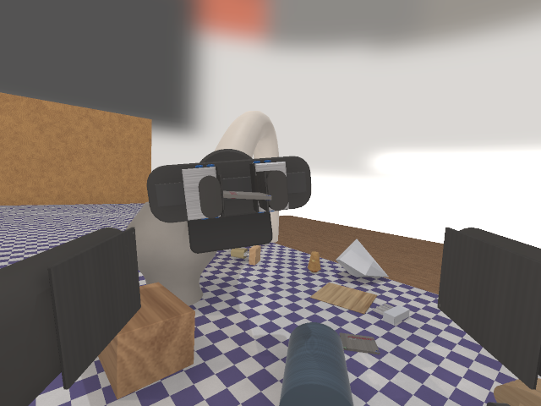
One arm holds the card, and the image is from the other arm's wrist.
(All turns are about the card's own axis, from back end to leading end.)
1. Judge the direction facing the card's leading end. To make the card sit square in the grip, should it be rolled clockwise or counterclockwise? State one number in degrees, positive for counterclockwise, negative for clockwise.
8

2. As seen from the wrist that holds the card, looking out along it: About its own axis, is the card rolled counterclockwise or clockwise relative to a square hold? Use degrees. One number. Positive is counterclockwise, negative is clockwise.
8

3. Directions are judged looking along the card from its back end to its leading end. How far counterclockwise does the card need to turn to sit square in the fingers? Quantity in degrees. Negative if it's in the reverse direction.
-8

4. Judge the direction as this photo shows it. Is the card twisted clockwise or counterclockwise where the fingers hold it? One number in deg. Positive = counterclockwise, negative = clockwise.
-8
